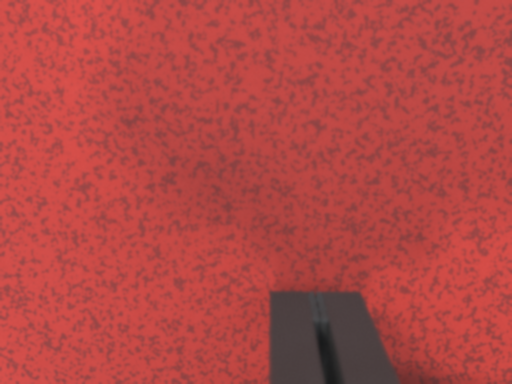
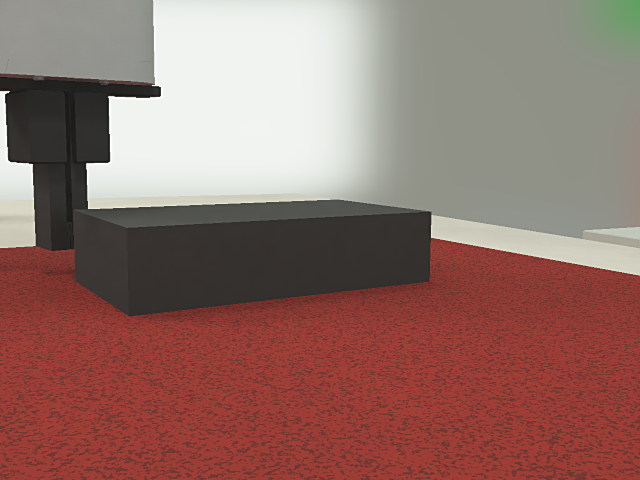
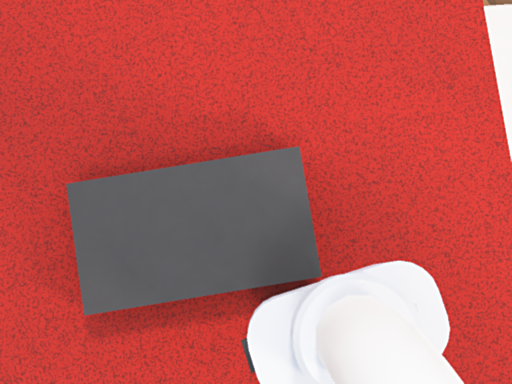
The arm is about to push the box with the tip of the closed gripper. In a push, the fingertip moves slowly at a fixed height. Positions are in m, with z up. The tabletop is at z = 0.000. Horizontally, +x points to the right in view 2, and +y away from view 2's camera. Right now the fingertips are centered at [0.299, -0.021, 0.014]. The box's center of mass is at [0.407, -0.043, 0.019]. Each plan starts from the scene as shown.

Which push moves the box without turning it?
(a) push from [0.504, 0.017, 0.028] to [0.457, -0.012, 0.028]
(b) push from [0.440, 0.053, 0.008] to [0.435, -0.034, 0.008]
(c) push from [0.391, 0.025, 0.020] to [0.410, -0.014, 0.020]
(a)

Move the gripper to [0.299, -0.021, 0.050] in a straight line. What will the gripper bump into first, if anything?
Nothing

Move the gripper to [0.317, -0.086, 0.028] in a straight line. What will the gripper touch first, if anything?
The box
